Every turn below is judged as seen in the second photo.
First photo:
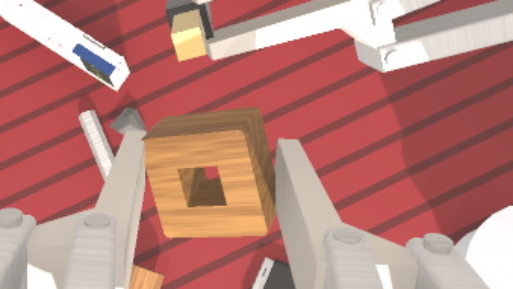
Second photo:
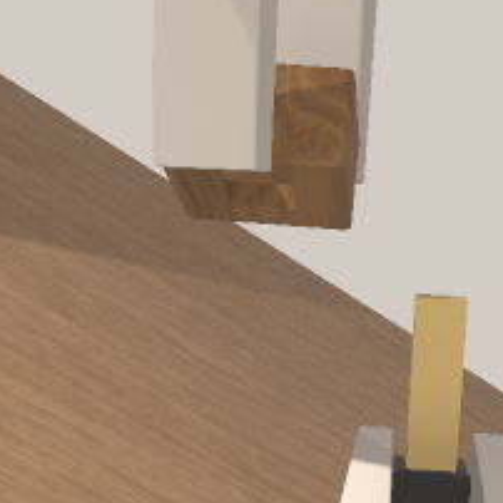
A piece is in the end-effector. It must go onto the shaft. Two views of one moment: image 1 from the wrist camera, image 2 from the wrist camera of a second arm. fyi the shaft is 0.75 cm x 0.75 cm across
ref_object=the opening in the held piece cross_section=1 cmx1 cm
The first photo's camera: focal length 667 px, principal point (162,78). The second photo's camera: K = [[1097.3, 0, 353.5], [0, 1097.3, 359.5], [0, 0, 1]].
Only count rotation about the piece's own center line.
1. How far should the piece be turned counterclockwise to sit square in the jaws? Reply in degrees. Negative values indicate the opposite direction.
17.9
